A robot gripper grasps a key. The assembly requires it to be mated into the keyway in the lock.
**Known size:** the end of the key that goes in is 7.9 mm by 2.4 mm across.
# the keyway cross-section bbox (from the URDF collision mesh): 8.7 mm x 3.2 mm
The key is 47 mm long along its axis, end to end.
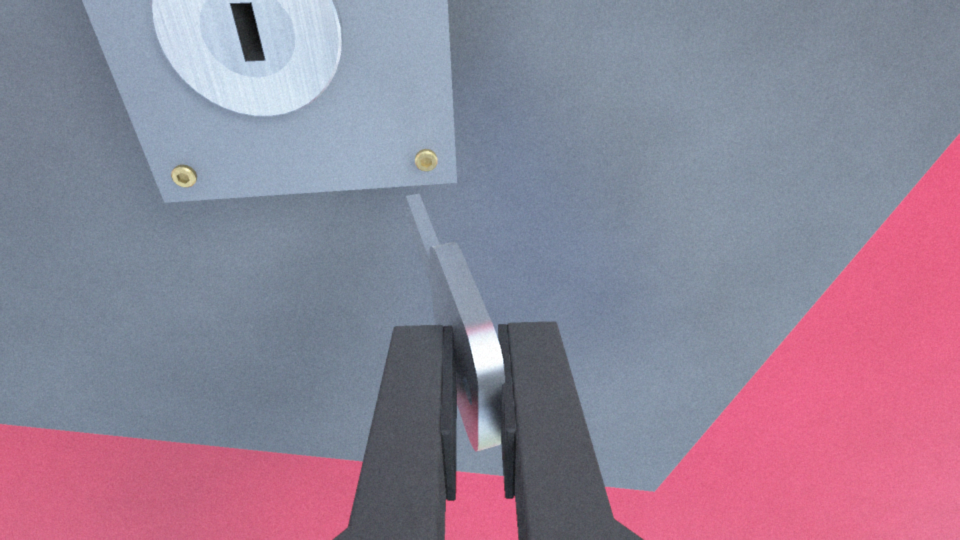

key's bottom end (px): [410, 202]
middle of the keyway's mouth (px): [248, 32]
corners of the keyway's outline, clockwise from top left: [229, 3], [251, 2], [265, 60], [245, 61]
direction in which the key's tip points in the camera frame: [-0.30, -0.67, 0.68]
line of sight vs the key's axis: 39 degrees
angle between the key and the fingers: 18 degrees
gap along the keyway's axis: 2.4 mm
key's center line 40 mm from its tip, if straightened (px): [412, 363]
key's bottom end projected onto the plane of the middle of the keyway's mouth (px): [410, 195]
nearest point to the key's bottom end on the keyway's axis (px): [245, 37]

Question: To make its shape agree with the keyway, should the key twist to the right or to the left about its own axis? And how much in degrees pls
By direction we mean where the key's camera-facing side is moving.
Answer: 0 degrees

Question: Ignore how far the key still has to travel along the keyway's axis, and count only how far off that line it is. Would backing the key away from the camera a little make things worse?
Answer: Yes

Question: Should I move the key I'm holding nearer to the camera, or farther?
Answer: I should move it nearer.

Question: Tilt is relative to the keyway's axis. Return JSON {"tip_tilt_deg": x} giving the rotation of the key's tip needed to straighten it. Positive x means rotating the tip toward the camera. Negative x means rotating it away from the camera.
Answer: {"tip_tilt_deg": -2}

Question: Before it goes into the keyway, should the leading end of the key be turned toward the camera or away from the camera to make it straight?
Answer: away

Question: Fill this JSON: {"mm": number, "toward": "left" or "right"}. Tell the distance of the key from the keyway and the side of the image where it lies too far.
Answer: {"mm": 31.1, "toward": "right"}

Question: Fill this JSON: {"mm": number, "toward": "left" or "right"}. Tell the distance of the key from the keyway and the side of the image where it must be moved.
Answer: {"mm": 31.1, "toward": "left"}

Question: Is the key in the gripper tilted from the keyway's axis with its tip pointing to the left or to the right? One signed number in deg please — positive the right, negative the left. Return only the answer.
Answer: -13

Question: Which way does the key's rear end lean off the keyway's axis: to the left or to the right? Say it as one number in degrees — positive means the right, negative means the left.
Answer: 13
